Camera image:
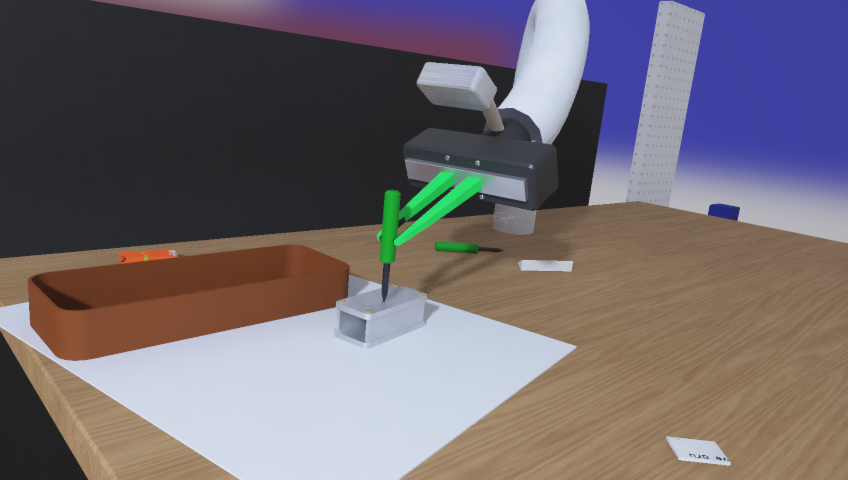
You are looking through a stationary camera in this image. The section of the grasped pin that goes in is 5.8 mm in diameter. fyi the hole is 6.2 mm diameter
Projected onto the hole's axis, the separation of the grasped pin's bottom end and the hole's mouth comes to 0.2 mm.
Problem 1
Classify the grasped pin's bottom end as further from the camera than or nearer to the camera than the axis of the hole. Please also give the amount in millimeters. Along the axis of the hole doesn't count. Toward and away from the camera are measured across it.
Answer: Hard to tell from this view: somewhere between 3.0 mm nearer and 8.0 mm further. I'd look again from closer, or from another side.
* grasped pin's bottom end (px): (383, 302)
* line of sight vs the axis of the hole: 70.8 degrees
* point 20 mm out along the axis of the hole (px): (385, 280)
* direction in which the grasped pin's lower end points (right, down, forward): [-0.09, 0.97, 0.22]
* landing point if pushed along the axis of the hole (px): (383, 302)
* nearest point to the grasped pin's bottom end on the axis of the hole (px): (383, 302)
